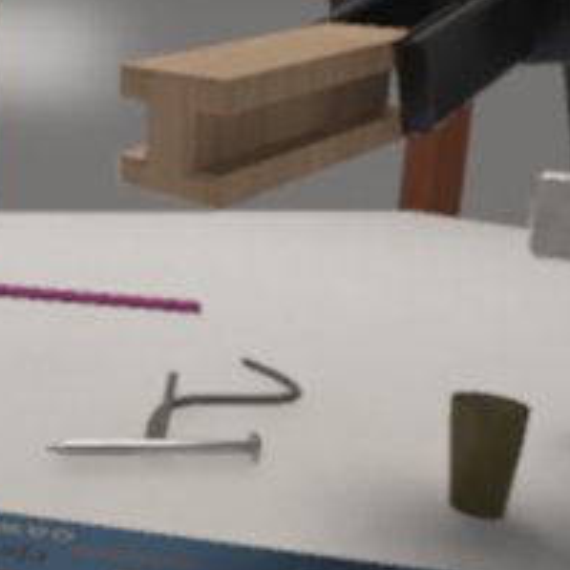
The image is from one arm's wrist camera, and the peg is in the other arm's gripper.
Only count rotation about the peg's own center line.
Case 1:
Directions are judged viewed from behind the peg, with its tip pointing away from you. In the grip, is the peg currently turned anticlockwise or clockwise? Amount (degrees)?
8° anticlockwise
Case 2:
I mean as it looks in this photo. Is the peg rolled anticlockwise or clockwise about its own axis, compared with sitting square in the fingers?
clockwise
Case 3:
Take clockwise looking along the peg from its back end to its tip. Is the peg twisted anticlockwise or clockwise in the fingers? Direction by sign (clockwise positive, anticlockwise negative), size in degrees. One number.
-8
